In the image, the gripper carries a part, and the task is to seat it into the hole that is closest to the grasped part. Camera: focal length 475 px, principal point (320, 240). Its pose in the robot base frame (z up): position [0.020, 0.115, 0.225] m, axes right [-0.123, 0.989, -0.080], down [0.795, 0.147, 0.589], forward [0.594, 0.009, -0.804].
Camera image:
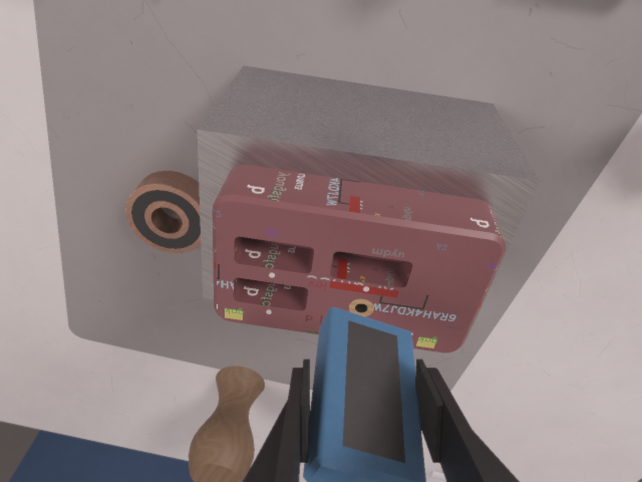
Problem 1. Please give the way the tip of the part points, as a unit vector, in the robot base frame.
[0.00, 0.00, -1.00]
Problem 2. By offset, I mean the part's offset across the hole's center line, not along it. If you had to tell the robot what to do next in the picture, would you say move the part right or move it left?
I'd say move it right.
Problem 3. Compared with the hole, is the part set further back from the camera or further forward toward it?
Further back
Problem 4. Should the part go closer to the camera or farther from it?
Closer
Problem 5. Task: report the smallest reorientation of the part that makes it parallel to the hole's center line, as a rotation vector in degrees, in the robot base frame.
[0, 0, 0]
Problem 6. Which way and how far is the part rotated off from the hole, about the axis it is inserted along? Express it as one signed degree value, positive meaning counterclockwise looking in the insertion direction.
-13°
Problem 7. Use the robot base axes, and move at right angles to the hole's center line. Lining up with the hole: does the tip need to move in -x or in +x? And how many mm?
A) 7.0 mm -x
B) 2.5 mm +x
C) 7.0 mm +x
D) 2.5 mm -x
D
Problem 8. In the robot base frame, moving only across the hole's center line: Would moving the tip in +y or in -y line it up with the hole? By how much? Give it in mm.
+y, 1.3 mm
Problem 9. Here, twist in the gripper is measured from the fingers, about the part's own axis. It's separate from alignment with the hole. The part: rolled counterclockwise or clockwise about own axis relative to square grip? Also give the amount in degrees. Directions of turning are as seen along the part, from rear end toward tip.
Clockwise, 20 degrees
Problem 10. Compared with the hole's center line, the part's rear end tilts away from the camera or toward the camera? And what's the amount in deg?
0 degrees
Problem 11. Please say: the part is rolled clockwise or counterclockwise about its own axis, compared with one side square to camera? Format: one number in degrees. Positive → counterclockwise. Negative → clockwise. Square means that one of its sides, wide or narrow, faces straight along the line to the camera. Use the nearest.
-23
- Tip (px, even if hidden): (365, 327)
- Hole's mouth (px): (370, 269)
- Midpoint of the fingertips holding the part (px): (362, 384)
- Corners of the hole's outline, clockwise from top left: (334, 250), (414, 262), (405, 288), (329, 277)
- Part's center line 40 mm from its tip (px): (364, 451)
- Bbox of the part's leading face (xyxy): [324, 307, 407, 347]
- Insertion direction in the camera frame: [0.08, -0.59, 0.80]
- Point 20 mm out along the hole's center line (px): (371, 310)
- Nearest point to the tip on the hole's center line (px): (371, 322)
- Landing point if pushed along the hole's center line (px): (365, 274)
